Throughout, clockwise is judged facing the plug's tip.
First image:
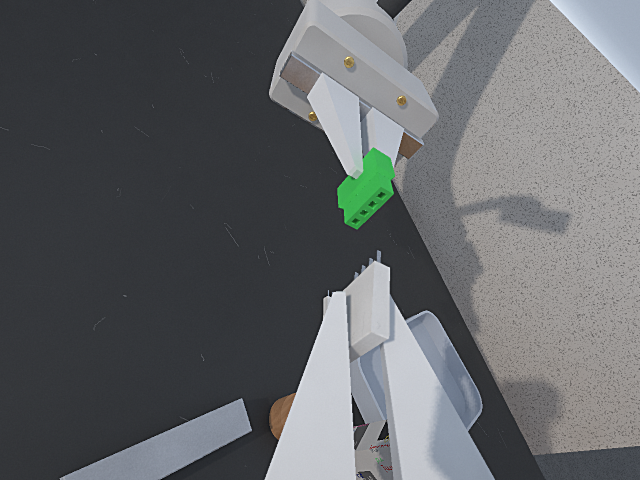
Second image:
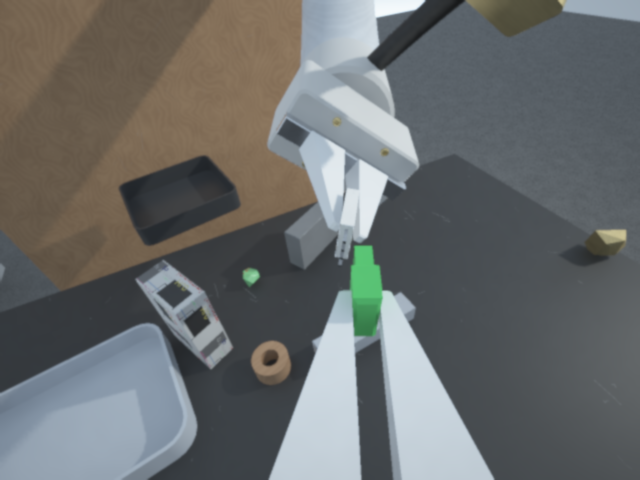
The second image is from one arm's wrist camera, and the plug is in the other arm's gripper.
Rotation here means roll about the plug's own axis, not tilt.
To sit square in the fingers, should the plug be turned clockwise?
yes
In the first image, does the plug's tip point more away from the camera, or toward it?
away
